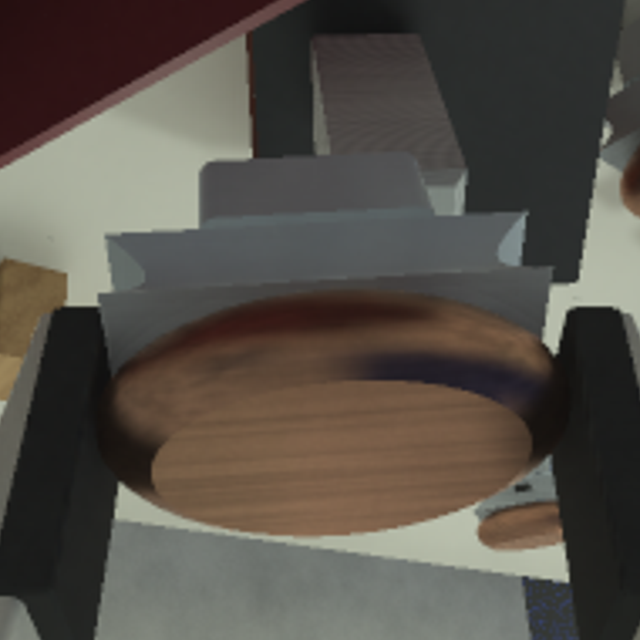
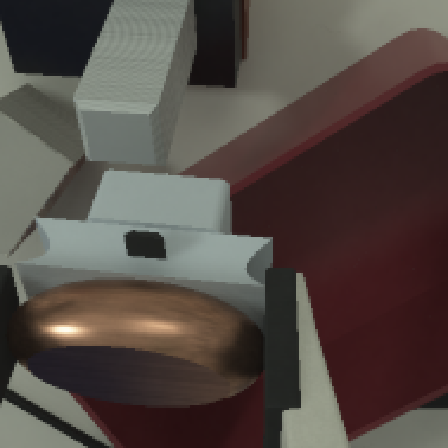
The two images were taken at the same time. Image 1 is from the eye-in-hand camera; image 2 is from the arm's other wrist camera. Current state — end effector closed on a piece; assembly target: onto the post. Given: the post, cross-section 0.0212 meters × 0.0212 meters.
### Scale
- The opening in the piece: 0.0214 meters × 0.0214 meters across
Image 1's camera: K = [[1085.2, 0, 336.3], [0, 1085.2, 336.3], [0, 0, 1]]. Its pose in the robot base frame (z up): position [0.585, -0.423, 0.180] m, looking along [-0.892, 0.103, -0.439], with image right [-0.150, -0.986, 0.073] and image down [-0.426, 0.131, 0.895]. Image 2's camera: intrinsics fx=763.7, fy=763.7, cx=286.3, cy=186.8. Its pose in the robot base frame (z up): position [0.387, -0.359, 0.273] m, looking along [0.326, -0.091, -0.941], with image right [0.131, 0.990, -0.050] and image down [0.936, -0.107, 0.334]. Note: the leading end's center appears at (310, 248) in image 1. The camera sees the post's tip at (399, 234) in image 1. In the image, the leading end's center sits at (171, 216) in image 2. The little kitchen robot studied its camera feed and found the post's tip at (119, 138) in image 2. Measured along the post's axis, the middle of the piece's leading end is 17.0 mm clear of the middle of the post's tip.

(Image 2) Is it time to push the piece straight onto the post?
No. Move the piece 17.5 mm left and 4.3 mm to the near side. Then slide it straight on.
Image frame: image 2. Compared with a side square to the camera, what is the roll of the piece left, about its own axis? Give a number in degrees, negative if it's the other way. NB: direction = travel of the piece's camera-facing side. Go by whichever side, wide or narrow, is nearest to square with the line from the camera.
14
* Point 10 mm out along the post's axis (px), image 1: (407, 269)
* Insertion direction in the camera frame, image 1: [-0.08, -0.61, 0.79]
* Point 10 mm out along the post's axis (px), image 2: (110, 165)
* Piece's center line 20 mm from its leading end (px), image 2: (153, 281)
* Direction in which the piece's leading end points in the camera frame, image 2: [0.09, -0.72, 0.69]
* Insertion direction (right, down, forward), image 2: [0.07, -0.71, 0.70]
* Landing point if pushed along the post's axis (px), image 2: (182, 168)
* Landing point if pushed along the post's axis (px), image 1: (303, 189)
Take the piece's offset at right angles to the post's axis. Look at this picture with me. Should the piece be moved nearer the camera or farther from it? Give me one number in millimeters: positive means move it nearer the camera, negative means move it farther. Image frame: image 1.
-11.6 mm
